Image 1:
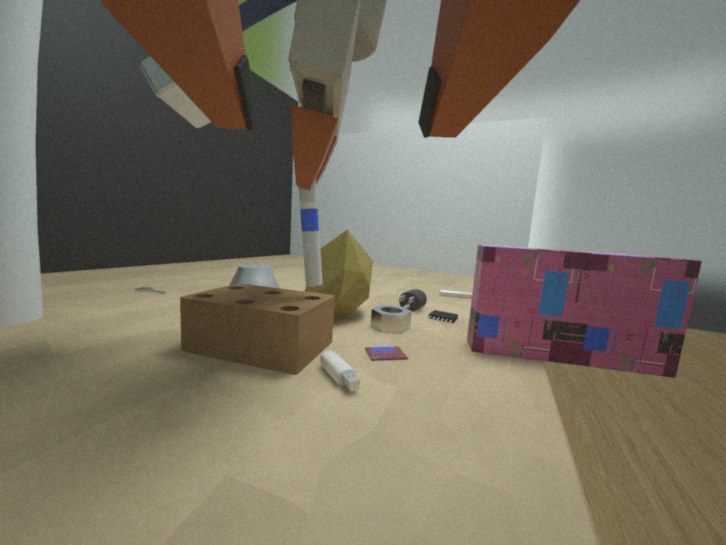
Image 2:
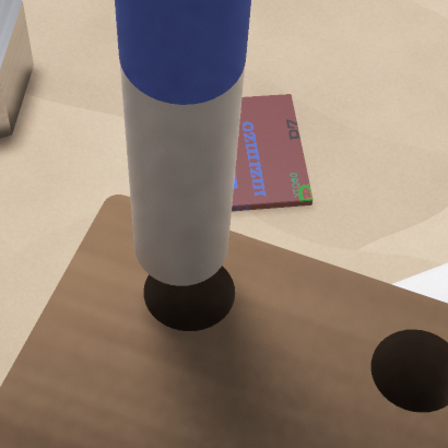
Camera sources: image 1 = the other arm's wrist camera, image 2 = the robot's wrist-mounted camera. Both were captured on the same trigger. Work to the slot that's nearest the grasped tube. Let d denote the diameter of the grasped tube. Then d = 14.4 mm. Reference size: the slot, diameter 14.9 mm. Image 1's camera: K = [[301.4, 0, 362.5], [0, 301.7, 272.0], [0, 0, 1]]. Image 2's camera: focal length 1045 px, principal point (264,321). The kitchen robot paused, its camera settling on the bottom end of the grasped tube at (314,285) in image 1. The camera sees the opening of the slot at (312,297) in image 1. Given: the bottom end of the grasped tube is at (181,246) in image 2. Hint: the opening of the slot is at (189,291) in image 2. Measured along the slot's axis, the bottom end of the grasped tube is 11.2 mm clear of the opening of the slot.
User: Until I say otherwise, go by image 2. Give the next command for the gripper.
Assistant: Swing the grasped tube's top 6° farther from the camera, pivoting on its tip. Shift the grasped tube 1.3 mm right and 1.1 mm closer to the camera. Then guide it straight in.
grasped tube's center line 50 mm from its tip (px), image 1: (310,226)
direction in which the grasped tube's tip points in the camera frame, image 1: [0.04, 0.99, 0.16]
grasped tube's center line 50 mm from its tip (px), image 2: (182,31)
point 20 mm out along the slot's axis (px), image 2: (189,218)
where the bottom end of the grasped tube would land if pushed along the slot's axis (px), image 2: (181,285)
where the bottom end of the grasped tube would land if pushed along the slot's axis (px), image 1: (313,297)

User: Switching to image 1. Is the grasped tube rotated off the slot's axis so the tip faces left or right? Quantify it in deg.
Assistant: right, 6°

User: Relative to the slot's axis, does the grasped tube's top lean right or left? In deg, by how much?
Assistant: left, 6°
